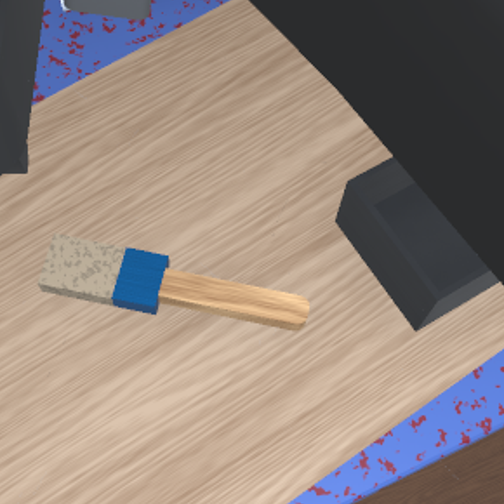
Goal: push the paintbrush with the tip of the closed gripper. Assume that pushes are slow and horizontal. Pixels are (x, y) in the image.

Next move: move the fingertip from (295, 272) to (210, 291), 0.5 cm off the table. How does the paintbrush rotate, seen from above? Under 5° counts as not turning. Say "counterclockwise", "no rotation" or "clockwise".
clockwise

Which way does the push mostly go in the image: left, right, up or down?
left
